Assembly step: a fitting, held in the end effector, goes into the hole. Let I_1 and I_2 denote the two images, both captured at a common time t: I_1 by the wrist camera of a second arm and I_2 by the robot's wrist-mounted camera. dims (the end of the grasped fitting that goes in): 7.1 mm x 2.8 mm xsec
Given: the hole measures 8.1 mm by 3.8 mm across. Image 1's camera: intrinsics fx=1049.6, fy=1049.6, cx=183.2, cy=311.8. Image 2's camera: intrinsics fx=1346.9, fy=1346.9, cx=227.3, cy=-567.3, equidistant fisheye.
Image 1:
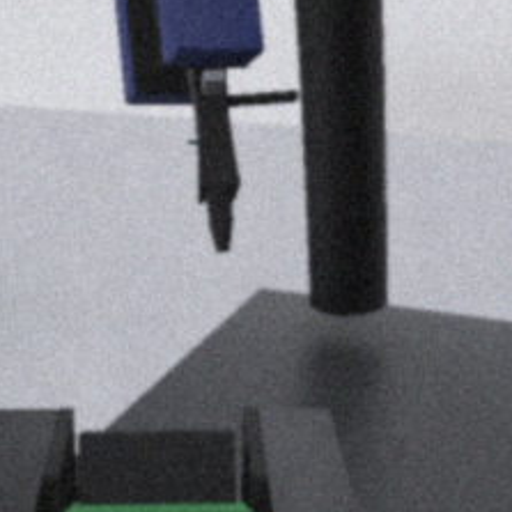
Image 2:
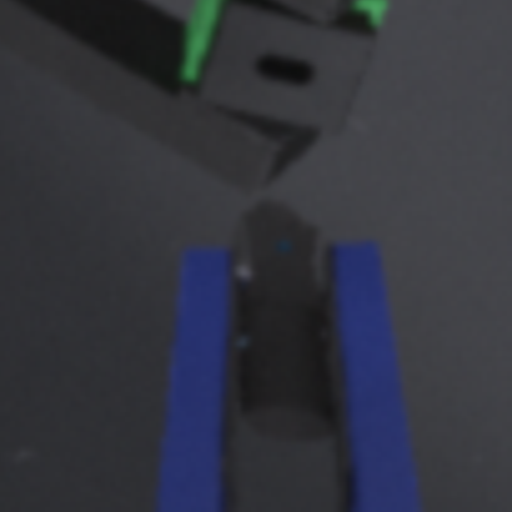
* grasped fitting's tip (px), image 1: (223, 250)
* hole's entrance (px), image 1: (156, 429)
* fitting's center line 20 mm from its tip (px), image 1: (209, 87)
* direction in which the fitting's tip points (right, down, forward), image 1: [0.08, 0.99, -0.11]
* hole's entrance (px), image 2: (285, 71)
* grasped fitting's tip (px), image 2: (273, 205)
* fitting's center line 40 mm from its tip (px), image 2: (287, 405)
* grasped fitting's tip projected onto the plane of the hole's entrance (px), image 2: (271, 119)
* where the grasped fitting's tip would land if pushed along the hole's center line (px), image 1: (226, 428)
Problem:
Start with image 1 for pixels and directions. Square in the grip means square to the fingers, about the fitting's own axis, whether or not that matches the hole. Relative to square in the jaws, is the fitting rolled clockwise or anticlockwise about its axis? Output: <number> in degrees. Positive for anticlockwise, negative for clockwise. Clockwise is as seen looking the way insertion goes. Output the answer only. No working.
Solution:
-18
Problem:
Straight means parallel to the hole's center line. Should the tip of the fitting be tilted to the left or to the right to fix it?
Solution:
The tip should be tilted to the left.
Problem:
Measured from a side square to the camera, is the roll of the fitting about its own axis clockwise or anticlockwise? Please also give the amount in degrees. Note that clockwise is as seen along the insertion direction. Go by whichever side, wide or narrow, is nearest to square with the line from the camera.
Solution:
anticlockwise, 4 degrees
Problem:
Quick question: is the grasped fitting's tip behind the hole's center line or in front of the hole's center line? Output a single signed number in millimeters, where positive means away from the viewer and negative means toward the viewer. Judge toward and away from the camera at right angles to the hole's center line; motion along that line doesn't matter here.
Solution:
+0.8
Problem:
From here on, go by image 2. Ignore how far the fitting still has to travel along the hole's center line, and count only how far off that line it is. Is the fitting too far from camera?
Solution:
Yes
